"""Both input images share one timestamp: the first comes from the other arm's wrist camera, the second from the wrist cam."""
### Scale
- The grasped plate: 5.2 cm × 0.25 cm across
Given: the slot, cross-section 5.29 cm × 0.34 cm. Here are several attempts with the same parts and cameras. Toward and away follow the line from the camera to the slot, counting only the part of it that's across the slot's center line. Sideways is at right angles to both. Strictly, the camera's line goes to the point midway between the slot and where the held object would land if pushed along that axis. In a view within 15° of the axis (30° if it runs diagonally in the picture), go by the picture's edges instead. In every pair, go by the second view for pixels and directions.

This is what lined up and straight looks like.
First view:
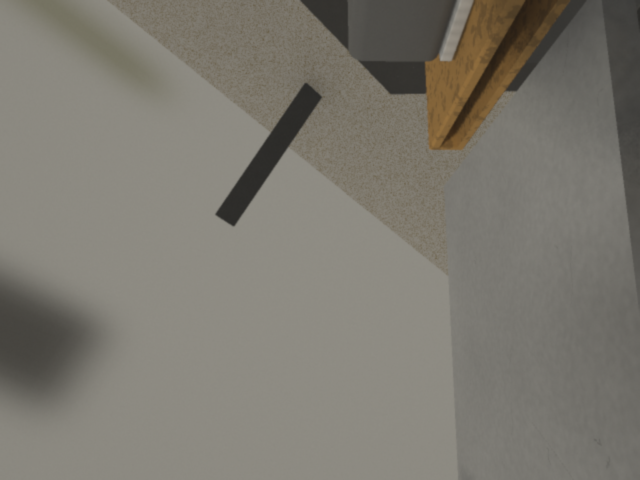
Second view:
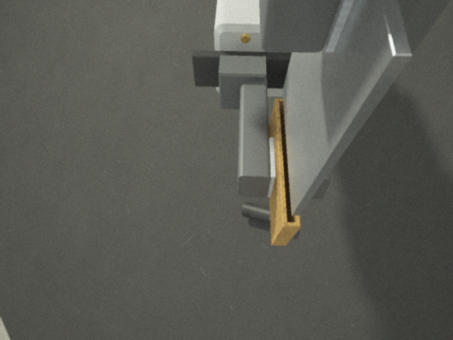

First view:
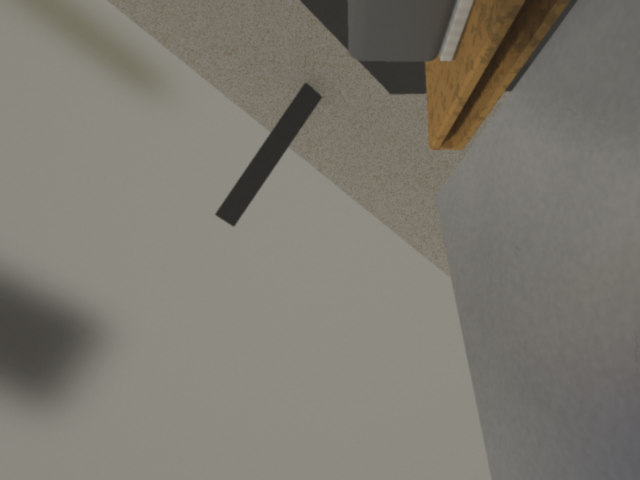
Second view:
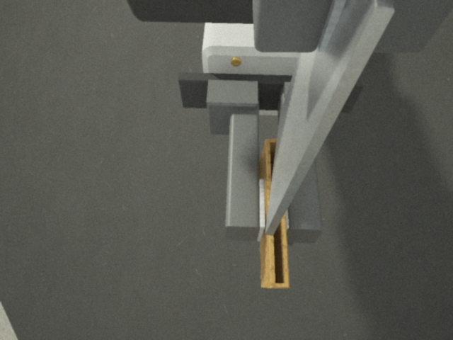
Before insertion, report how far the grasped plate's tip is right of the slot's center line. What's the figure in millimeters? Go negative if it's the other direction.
-7
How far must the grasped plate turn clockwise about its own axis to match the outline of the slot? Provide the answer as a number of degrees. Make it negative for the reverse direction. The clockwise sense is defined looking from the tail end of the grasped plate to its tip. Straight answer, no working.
-11
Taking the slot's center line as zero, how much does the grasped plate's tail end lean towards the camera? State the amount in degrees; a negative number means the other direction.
-14
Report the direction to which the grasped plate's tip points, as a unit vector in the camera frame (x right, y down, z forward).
[-0.08, 0.53, 0.84]
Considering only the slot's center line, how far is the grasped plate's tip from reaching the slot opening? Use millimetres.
7 mm

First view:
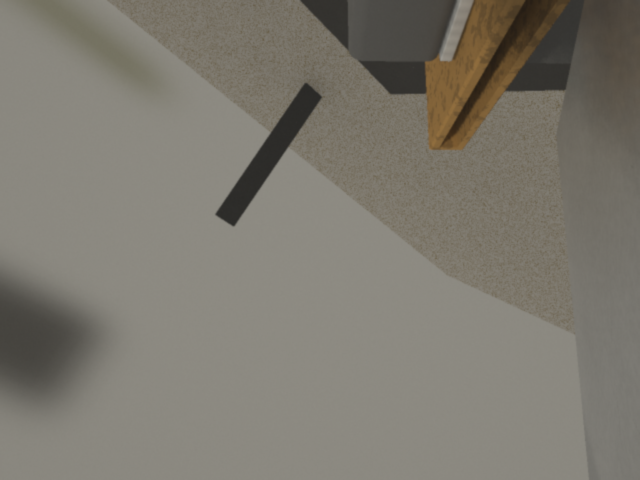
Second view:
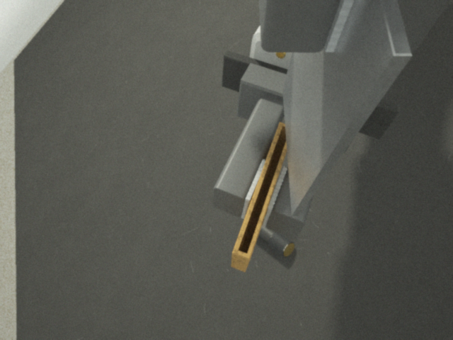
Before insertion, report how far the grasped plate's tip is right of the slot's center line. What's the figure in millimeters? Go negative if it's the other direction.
4
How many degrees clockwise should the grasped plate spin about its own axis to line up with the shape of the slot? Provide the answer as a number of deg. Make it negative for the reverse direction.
20
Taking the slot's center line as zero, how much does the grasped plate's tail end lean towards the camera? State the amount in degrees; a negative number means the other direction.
0
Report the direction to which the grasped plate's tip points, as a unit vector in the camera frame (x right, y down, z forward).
[0.00, 0.40, 0.92]
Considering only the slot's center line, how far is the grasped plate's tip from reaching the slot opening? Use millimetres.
5 mm

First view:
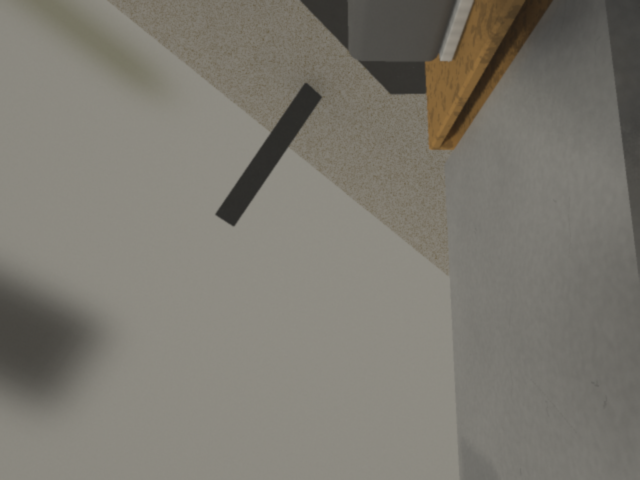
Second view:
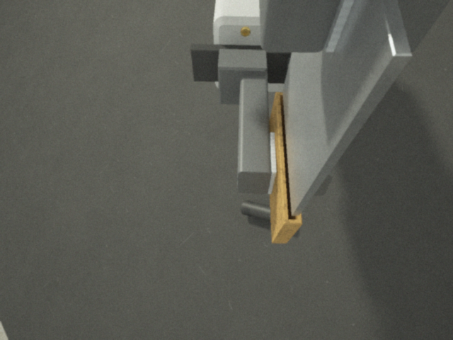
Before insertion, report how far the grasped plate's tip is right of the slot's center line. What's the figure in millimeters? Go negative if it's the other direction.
0
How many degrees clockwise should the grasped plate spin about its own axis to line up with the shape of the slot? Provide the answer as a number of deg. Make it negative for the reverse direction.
0
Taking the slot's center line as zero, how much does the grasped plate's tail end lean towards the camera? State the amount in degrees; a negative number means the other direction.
0
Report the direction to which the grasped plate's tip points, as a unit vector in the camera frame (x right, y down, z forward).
[0.00, 0.40, 0.92]
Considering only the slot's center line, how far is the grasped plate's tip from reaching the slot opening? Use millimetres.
3 mm
